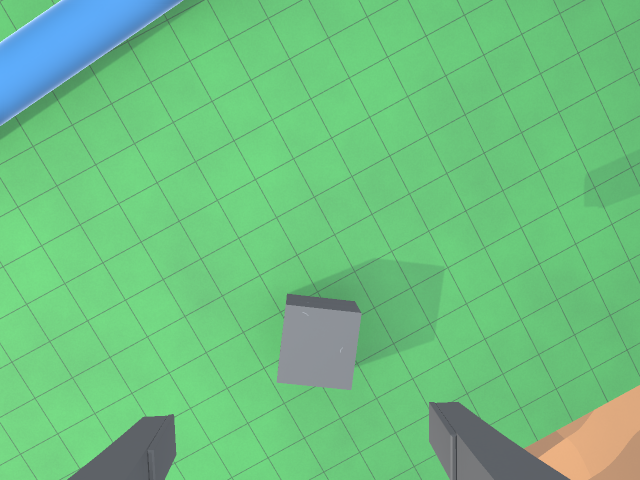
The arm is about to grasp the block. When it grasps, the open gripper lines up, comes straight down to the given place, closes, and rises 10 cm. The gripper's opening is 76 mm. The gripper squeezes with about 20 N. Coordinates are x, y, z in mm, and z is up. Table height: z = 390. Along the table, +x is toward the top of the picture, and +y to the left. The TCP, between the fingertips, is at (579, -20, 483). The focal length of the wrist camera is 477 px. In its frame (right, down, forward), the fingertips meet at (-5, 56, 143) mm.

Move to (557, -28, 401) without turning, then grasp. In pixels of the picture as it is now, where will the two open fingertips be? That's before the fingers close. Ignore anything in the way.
(237, 393) and (397, 385)

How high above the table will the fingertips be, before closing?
11 mm

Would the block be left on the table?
Yes

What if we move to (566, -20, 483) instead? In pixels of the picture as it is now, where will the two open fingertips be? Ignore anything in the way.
(175, 473) and (427, 460)

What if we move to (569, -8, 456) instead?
(160, 424) and (374, 414)
